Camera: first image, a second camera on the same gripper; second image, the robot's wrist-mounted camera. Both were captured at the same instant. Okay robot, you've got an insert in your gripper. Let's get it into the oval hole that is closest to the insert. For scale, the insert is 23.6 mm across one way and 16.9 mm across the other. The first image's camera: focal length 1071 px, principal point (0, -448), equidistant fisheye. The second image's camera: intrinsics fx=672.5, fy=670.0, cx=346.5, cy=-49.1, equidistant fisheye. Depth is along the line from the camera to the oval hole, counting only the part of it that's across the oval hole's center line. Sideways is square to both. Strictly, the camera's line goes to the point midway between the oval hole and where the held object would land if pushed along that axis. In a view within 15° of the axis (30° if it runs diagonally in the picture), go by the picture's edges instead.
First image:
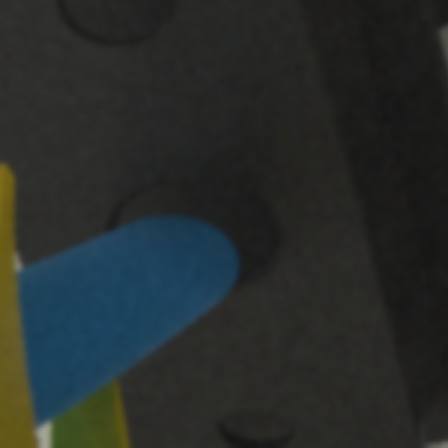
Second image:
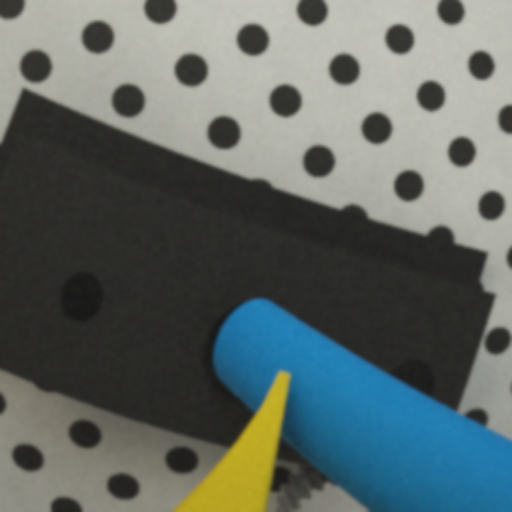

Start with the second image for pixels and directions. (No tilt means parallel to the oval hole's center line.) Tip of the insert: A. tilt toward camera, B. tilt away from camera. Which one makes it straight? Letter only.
B
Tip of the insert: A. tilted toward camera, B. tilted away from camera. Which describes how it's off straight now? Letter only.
A
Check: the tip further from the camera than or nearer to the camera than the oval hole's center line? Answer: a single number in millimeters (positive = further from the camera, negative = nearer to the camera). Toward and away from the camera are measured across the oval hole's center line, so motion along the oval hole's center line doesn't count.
-4
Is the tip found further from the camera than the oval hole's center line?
no
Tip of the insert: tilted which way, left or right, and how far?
15° to the left
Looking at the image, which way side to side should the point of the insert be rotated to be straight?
Right
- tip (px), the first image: (163, 268)
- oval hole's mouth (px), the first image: (193, 239)
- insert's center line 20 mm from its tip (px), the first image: (109, 298)
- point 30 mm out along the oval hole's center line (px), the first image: (126, 355)
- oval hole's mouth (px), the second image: (249, 355)
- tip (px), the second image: (249, 343)
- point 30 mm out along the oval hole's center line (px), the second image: (268, 396)
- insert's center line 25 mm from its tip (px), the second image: (304, 387)
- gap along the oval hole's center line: 5 mm
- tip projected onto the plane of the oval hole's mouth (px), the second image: (246, 338)
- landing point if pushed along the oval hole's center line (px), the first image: (173, 251)
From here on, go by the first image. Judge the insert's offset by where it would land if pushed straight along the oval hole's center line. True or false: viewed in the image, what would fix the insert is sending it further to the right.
True
